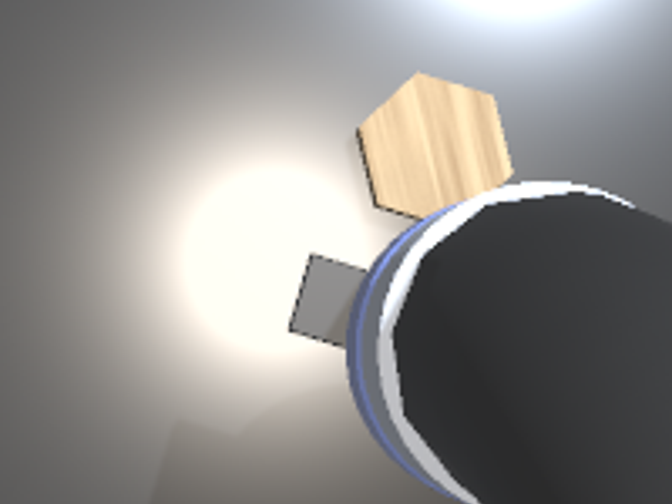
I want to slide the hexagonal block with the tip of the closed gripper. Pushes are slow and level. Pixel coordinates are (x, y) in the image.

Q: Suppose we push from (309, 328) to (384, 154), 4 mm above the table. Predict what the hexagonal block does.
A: It slides, and turns clockwise by about 25° (seen from above).
